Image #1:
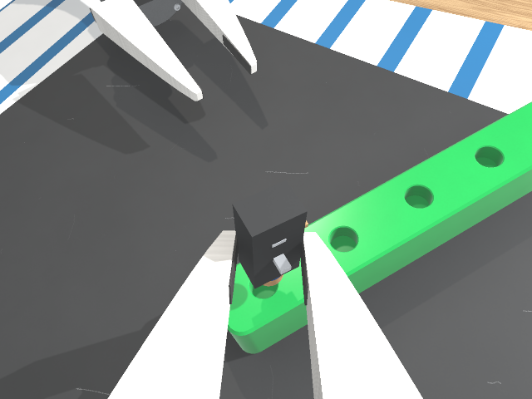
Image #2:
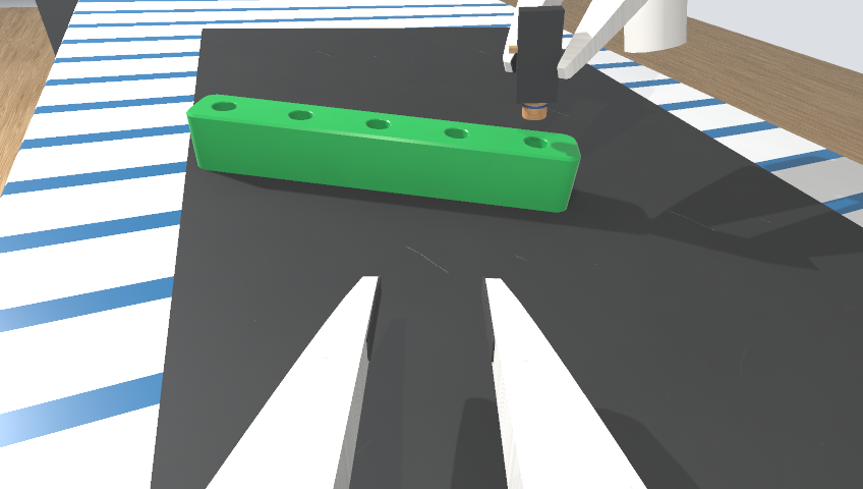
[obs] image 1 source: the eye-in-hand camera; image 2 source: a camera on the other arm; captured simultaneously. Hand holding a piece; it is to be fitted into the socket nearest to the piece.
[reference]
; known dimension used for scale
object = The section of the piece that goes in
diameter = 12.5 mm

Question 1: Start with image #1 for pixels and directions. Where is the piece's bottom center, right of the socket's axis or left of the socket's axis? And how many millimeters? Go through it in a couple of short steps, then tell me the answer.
Bottom at [268, 272], socket at [263, 284]
Gap along the axis ≈ 12.9 mm
Pushed straight in, it lands at [272, 284]
Its miss has a component of 8.8 px right
Scale that way ≈ 2.26 px/mm
Offset = 8.8 / 2.26 = 3.9 mm
So: 3.9 mm right
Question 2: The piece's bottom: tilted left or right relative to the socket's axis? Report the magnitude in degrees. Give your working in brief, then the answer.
Bottom at [268, 272]
50 mm back along its center line: [269, 209]
If it were straight, that would be at [247, 211]
The difference has a component of 21.0 px right
At about 3.08 px/mm, that's 21.0 / 3.08 = 6.8 mm
Its top leans asin(6.8 / 50) = 8° that way, so its bottom points left
So: 8 degrees left
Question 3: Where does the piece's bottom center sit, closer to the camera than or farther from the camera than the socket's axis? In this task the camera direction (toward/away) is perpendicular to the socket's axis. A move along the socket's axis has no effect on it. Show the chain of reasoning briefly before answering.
Image #1: bottom at [268, 272], socket at [263, 284]
Image #2: bottom at [534, 116], socket at [536, 142]
Let g be the gap along the axis, d the offset away from image #1's camera, and s the offset to the right in image #1
s ≈ 3.9 mm
In image #1 it looks 3.6 mm out along the axis: 0.4 g + 0.92 d - 0.02 s = 3.6
In image #2 it looks 12.5 mm out along the axis: 0.91 g - 0.4 d + 0.01 s = 12.5
Solving: g = 13.0 mm, d = -1.6 mm
So: closer
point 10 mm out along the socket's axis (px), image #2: [540, 124]
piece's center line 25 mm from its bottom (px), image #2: [537, 66]
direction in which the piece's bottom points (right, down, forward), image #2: [0.05, 0.84, 0.54]
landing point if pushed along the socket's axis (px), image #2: [529, 139]
